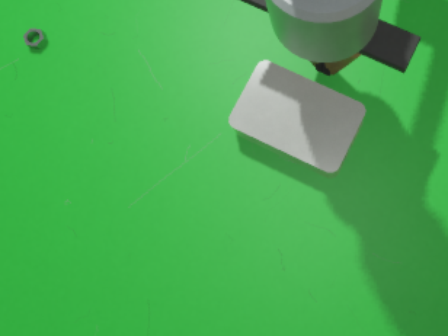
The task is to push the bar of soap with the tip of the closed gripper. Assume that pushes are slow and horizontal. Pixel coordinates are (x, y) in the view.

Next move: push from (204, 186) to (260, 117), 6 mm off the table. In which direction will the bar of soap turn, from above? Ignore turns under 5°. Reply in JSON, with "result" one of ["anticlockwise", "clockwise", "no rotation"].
{"result": "clockwise"}
